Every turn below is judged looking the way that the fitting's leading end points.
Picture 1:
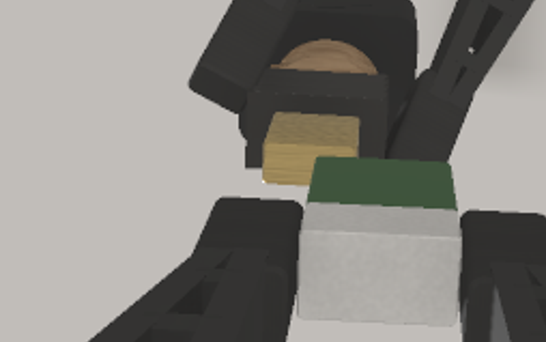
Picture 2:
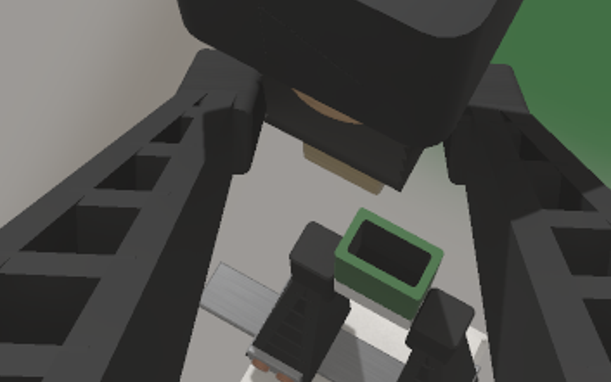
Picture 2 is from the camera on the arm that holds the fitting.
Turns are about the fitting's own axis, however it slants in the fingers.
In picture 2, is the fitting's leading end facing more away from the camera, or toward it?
Away
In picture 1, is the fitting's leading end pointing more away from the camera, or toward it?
Toward
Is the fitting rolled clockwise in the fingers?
Yes
